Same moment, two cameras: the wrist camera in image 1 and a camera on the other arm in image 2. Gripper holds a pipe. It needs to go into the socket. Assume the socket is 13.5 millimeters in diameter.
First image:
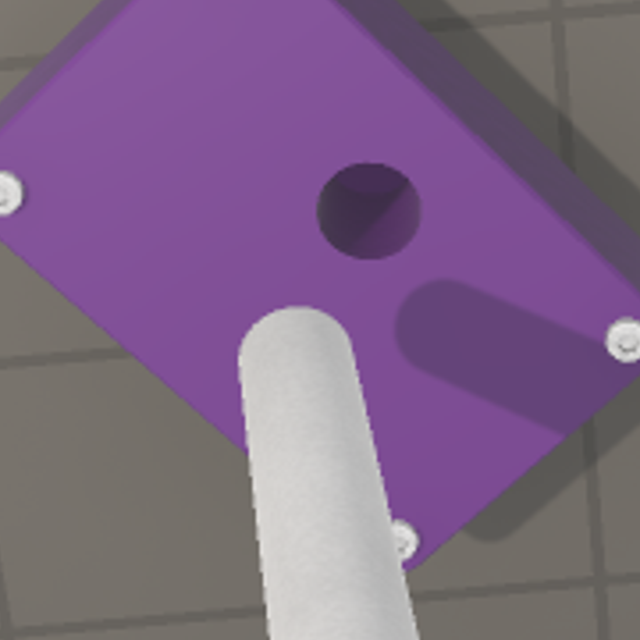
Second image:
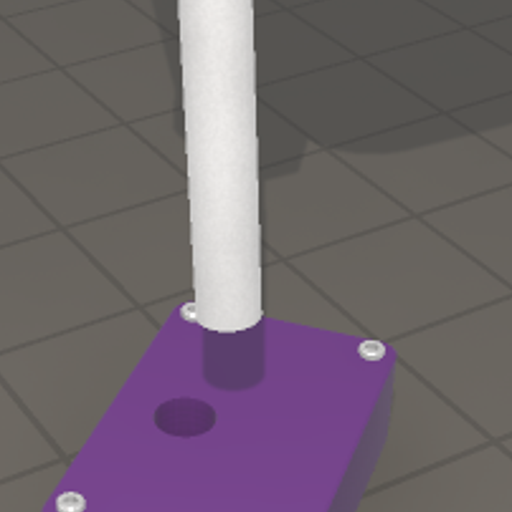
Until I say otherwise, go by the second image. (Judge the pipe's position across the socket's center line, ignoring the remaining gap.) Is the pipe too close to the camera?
Yes.
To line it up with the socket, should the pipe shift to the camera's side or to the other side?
the other side
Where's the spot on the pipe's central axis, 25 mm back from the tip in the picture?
(223, 199)
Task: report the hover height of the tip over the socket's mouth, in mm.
29.9
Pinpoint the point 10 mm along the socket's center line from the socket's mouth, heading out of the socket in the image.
(185, 380)
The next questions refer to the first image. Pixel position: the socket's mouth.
(369, 211)
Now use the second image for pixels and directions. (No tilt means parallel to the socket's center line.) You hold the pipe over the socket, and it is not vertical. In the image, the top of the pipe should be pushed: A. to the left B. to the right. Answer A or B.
B
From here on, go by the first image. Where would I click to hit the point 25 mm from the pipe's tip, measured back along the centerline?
(314, 466)
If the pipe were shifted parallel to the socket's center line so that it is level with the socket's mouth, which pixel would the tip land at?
(308, 253)
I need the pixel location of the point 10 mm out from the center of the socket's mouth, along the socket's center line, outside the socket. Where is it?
(367, 243)
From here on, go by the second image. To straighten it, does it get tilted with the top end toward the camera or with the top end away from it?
Top toward
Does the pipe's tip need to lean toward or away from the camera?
It needs to lean away from the camera.
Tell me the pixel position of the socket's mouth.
(184, 417)
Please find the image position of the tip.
(228, 315)
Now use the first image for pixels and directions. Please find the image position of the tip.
(295, 358)
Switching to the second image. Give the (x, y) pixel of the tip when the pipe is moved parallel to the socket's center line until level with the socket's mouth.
(225, 431)
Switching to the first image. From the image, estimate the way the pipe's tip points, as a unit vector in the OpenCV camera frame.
[-0.15, -0.31, 0.94]
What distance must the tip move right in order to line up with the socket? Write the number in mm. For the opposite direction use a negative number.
7.3
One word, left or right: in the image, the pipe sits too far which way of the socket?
left
